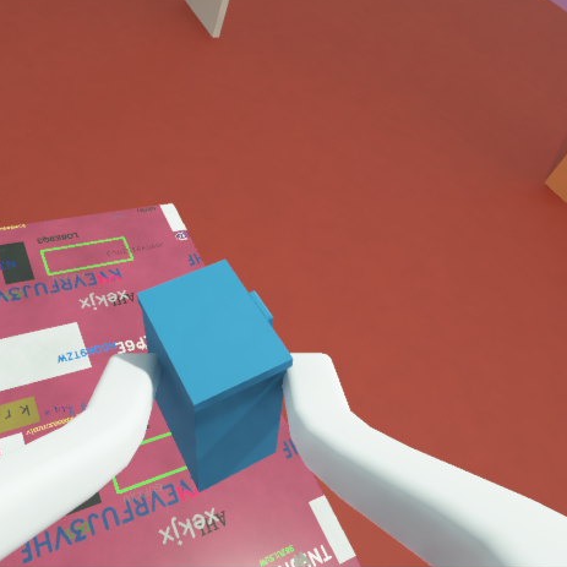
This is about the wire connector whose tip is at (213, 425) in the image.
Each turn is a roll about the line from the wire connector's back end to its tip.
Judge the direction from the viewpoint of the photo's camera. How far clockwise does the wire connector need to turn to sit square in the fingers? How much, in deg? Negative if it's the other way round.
28
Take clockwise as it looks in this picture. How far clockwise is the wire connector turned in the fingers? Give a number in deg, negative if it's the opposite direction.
-28
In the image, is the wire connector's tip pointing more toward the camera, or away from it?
Away
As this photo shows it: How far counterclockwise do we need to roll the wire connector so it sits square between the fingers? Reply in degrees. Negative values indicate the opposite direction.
-28
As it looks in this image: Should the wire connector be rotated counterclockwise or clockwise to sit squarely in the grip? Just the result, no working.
Clockwise
